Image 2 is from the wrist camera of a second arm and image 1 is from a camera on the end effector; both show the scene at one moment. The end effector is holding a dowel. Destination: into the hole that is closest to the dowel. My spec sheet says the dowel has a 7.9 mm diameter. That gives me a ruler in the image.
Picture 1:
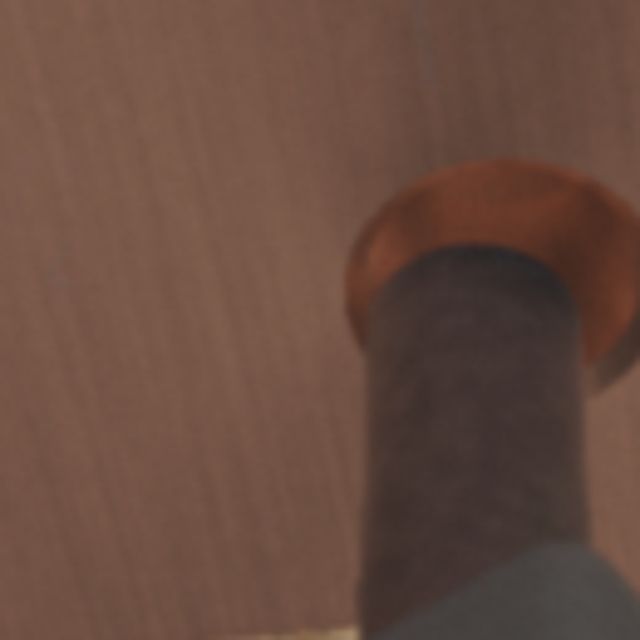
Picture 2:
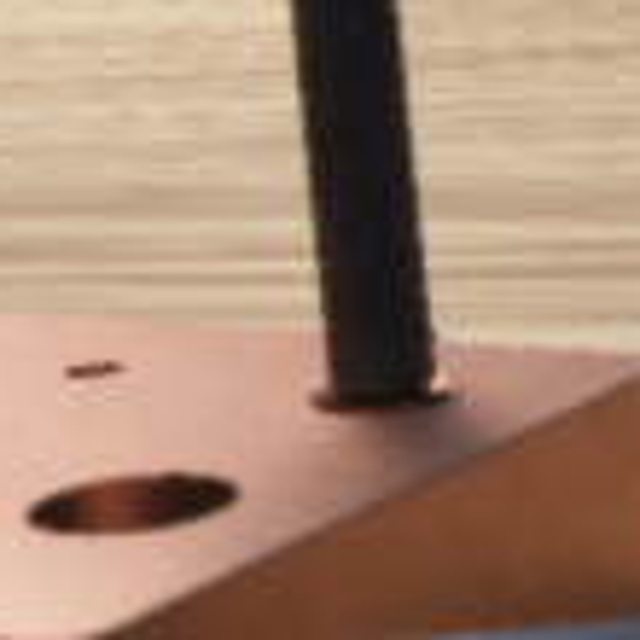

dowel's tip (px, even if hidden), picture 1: (473, 313)
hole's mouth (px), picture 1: (504, 294)
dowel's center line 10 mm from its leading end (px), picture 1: (475, 485)
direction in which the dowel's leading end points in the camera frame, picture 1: [0.01, -0.66, 0.75]
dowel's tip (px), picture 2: (384, 396)
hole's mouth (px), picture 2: (387, 393)
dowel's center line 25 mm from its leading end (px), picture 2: (349, 54)
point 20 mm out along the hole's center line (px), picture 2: (359, 121)
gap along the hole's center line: 0.000 m
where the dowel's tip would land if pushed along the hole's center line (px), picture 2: (384, 398)
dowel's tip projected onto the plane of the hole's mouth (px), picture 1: (473, 311)
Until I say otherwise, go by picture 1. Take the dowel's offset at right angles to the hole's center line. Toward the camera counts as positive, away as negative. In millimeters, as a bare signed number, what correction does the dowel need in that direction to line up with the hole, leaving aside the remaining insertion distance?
1
